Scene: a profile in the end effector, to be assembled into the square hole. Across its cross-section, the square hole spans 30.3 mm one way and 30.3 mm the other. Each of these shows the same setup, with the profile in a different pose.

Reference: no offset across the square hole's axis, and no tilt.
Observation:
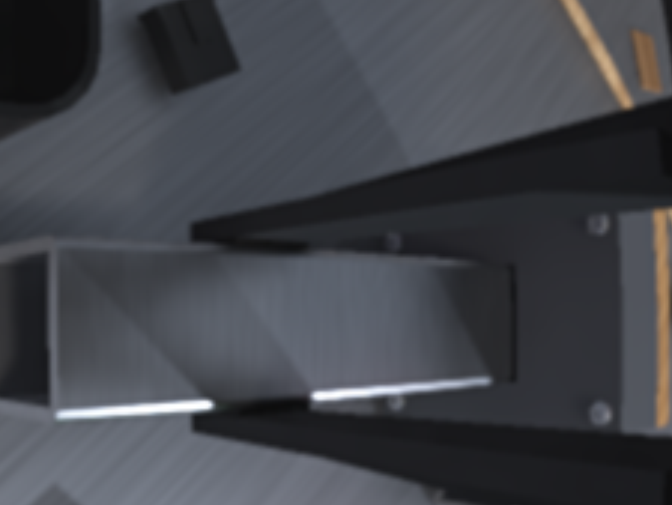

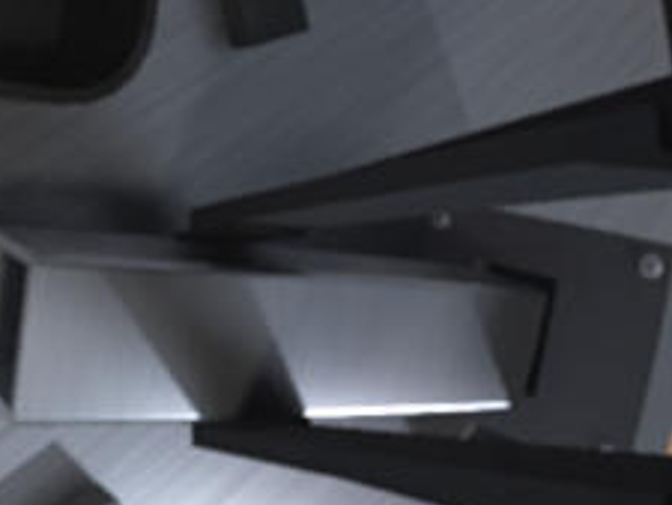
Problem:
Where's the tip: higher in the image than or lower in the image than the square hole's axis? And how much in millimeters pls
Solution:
Lower, 2.4 mm
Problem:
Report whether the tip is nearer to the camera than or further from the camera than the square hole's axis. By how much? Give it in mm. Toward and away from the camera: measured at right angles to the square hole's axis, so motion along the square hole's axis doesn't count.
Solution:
Further, 0.6 mm
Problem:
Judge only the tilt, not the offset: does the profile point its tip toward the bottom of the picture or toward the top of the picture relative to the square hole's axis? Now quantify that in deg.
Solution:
Down, 1°
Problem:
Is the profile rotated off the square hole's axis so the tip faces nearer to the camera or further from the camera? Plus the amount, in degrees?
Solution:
Nearer, 5°
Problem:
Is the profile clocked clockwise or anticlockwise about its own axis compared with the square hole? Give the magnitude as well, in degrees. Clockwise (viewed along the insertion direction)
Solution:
Clockwise, 2°
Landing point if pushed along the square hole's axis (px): (498, 334)

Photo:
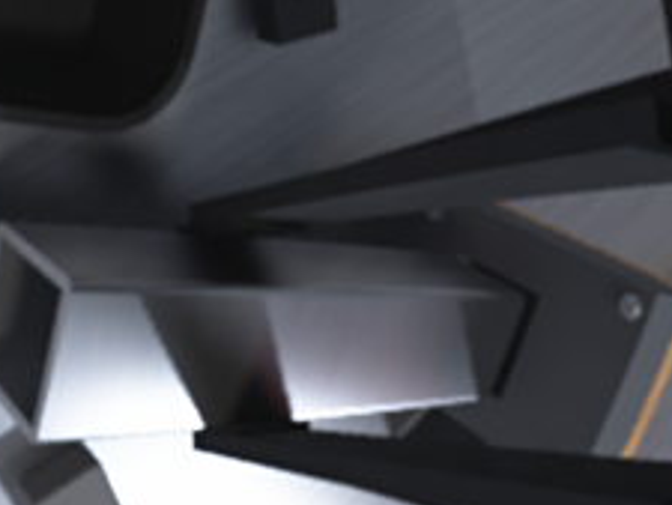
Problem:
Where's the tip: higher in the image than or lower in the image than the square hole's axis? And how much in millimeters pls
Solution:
0.0 mm
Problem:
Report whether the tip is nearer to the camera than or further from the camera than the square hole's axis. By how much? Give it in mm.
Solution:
0.0 mm
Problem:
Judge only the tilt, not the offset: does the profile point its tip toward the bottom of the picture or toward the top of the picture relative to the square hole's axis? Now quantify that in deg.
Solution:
0°
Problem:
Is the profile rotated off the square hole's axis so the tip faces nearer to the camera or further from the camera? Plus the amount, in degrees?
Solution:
0°
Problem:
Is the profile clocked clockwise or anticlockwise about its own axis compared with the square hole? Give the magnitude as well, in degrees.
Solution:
0°
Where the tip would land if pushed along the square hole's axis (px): (478, 324)

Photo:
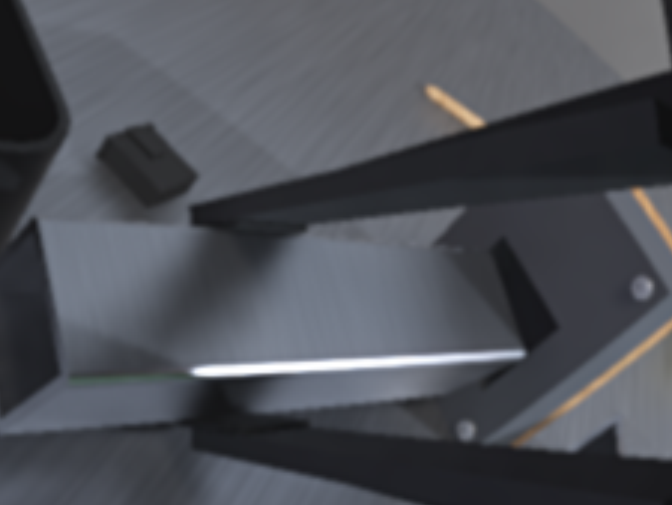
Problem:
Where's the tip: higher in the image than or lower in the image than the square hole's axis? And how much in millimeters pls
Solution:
Lower, 2.6 mm
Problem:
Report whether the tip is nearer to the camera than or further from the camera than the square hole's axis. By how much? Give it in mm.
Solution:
Further, 2.9 mm
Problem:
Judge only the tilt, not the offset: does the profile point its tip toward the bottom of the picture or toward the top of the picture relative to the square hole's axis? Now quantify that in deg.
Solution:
0°
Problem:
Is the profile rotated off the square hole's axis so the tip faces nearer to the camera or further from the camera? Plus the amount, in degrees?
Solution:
0°
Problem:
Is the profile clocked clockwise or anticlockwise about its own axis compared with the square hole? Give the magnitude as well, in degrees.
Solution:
Clockwise, 13°
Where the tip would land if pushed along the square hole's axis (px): (485, 323)

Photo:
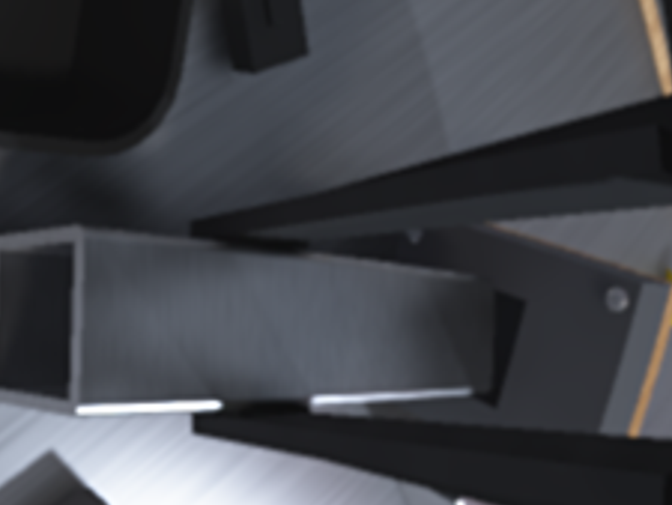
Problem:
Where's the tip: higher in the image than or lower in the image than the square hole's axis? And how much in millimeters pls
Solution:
Higher, 1.3 mm
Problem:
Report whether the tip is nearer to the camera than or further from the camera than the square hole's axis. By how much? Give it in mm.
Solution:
Further, 2.9 mm
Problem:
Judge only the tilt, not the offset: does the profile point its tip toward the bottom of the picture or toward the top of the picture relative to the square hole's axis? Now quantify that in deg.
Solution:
Down, 3°
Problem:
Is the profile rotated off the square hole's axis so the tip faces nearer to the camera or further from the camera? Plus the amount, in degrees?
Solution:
Further, 3°
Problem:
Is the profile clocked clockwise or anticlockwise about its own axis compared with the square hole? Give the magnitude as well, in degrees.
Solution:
Anticlockwise, 17°
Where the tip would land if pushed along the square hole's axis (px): (459, 333)

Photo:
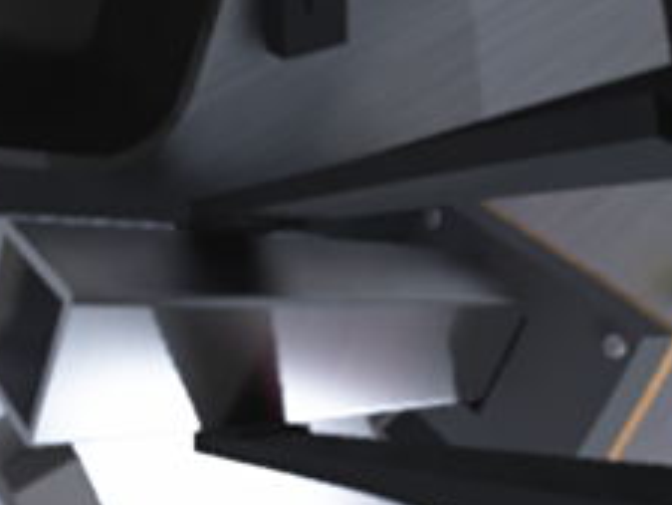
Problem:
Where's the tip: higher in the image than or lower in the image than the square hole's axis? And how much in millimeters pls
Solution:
Higher, 4.0 mm
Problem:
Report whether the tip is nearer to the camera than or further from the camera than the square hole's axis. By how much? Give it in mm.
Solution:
Nearer, 3.9 mm
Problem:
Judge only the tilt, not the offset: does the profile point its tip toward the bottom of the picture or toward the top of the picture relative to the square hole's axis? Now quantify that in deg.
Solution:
0°
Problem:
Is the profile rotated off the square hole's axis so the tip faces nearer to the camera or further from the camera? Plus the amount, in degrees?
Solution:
0°
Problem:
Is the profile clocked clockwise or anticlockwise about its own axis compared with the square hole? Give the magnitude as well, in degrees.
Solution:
Anticlockwise, 1°
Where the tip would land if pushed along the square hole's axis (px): (475, 323)
